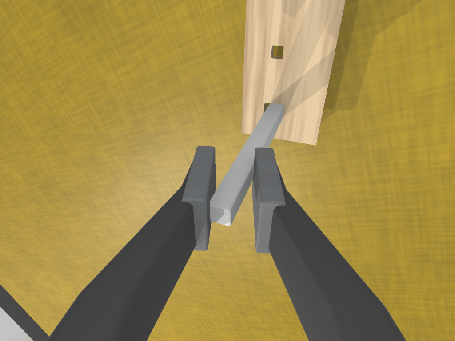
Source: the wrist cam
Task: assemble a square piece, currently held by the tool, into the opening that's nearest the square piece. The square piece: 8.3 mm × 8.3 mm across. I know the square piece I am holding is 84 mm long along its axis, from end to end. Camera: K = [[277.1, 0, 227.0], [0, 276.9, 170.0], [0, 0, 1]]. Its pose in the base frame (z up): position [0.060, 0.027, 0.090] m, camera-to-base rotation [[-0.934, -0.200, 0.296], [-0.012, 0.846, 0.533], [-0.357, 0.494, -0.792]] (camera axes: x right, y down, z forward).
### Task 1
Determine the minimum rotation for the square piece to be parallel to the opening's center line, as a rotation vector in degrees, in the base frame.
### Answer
[6, 0, 0]
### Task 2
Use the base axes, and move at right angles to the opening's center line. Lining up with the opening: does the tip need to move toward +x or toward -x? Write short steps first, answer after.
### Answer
Move to the right ≈ -3.0 mm, along [-1.00, -0.01, 0.00]
Move toward the bottom of the picture ≈ 0.8 mm, along [-0.01, 1.00, 0.00]
x: -3.0 × -1.0 + 0.8 × -0.01 = 3.0 mm
Answer: +x
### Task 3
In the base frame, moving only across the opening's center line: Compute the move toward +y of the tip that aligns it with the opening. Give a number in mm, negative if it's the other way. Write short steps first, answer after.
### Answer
Move to the right ≈ -3.0 mm, along [-1.00, -0.01, 0.00]
Move toward the bottom of the picture ≈ 0.8 mm, along [-0.01, 1.00, 0.00]
y: -3.0 × -0.01 + 0.8 × 1.0 = 0.8 mm
Answer: +0.8
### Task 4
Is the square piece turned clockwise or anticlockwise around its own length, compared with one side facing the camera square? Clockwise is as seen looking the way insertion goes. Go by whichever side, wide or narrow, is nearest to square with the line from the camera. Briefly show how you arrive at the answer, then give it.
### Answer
Across its tip, its midline runs from (269, 109) to (284, 111)
Square to the camera, that would run from (270, 106) to (283, 113)
So it's rolled about 22° anticlockwise
Answer: anticlockwise
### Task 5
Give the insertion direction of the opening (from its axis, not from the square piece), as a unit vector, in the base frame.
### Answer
[0.00, 0.00, -1.00]
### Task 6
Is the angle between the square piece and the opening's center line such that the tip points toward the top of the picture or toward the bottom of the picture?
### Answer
up
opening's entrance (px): (271, 110)
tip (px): (276, 110)
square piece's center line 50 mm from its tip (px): (249, 159)
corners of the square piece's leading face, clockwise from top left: (269, 102), (284, 104), (283, 118), (268, 116)
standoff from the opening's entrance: 0.5 mm
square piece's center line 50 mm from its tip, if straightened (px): (250, 149)
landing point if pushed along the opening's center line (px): (276, 110)
